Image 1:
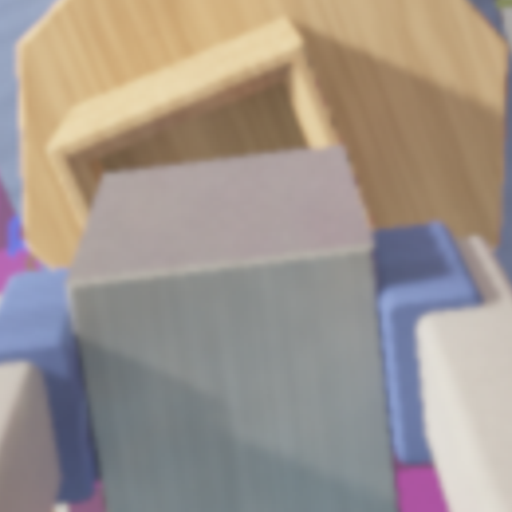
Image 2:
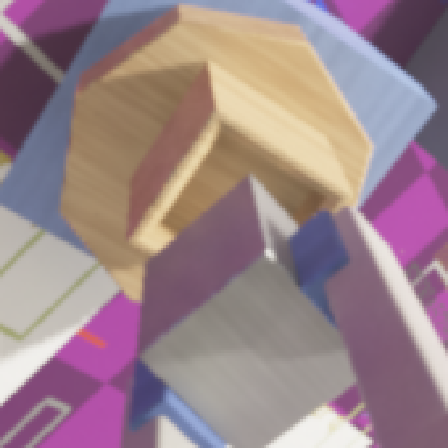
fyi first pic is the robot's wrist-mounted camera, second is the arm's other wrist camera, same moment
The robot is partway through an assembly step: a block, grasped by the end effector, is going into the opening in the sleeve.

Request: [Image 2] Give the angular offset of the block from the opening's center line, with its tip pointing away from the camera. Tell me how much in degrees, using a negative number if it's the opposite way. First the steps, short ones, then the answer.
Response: If it were straight, the block would be seen about 25° from end-on
It's seen about 22° from end-on
Its tail end leans 25 - 22 = 3° towards the camera, so its tip points away from the camera
So: 3

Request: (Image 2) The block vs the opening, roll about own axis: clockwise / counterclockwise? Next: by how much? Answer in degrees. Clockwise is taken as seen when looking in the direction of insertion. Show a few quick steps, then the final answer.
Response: Across its tip, its midline runs from (190, 309) to (295, 223)
Matched to the opening, that would run from (203, 319) to (281, 211)
So it's rolled about 15° clockwise
So: 15 deg clockwise
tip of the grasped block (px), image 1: (237, 272)
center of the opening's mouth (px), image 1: (226, 221)
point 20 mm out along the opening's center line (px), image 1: (228, 260)
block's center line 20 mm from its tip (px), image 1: (238, 337)
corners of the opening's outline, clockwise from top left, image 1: (86, 165), (284, 82), (363, 276), (170, 354)
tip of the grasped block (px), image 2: (241, 267)
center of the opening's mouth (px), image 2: (239, 219)
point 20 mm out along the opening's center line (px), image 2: (247, 261)
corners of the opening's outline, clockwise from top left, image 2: (222, 133), (328, 200), (255, 298), (151, 237)
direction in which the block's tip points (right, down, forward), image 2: [0.00, -0.41, 0.91]
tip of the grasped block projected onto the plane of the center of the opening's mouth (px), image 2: (233, 219)
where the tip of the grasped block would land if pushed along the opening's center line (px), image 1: (234, 227)
